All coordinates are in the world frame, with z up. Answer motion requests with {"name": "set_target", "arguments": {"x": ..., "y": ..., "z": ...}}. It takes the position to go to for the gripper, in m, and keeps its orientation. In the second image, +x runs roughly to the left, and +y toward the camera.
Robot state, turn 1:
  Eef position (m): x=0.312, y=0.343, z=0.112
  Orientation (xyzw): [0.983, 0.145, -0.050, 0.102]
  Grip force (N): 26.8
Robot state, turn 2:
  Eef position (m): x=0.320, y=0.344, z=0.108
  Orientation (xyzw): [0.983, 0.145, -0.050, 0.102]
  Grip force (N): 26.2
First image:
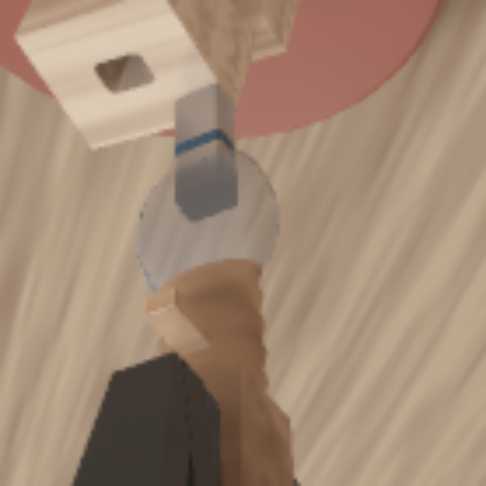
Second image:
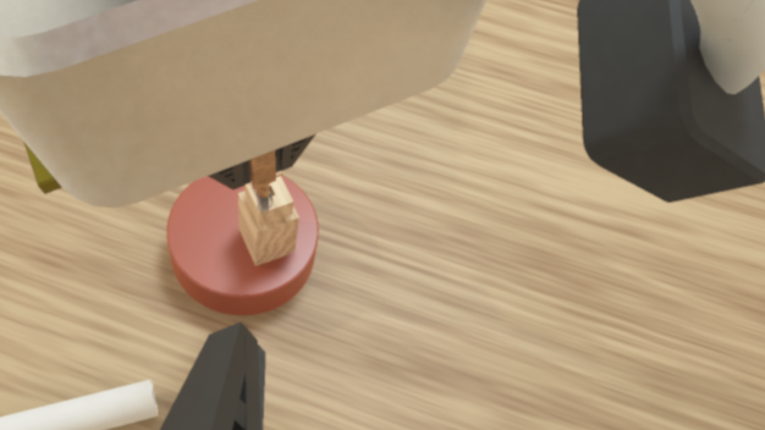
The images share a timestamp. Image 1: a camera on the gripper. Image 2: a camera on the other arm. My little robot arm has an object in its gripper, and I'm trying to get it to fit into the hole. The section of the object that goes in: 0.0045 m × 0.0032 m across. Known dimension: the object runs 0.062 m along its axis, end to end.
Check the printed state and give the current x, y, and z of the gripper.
x=0.320, y=0.344, z=0.108

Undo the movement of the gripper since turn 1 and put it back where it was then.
{"name": "set_target", "arguments": {"x": 0.312, "y": 0.343, "z": 0.112}}

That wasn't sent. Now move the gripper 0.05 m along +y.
{"name": "set_target", "arguments": {"x": 0.320, "y": 0.394, "z": 0.108}}

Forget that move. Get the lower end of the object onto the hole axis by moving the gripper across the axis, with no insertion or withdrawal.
{"name": "set_target", "arguments": {"x": 0.317, "y": 0.337, "z": 0.108}}
